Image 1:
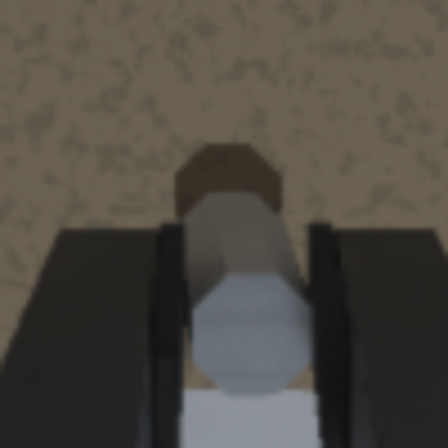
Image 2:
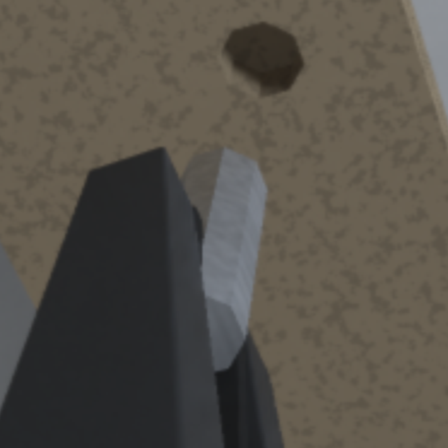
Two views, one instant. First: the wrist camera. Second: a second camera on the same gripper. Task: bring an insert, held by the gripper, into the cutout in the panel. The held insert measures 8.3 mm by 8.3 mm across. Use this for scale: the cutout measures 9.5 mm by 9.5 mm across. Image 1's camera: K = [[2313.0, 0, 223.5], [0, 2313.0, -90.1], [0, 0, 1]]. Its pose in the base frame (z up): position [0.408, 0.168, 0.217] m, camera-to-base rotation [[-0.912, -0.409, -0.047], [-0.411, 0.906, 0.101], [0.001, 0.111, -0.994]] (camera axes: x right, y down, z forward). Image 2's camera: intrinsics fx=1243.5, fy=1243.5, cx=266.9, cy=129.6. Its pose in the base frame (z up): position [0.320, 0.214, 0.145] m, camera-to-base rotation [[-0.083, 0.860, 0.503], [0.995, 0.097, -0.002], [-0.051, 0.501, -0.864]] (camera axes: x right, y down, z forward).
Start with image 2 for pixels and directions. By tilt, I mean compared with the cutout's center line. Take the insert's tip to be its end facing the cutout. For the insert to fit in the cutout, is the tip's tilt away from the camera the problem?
Yes
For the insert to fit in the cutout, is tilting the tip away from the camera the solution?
No
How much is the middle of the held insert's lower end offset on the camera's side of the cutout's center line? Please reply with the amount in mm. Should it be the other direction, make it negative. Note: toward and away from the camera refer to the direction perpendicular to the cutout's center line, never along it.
-0.9
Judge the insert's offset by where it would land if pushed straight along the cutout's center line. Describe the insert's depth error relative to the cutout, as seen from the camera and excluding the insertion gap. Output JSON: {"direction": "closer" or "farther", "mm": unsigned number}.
{"direction": "farther", "mm": 0.9}
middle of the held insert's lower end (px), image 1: (231, 244)
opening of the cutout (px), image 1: (228, 195)
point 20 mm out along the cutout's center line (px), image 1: (228, 253)
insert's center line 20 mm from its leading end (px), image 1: (248, 316)
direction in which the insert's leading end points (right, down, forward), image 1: [-0.05, -0.11, 0.99]
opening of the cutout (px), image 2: (261, 60)
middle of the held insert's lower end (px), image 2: (222, 186)
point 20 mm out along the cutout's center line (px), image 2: (250, 147)
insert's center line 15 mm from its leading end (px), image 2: (205, 269)
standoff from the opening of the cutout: 26.6 mm
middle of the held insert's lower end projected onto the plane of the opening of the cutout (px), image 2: (241, 64)
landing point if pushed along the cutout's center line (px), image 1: (230, 168)
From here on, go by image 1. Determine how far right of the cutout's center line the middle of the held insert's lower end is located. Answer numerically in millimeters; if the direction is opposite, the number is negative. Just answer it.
0.2
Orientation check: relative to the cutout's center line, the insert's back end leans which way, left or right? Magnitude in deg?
right, 3°
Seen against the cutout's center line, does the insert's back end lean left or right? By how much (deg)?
right, 3°
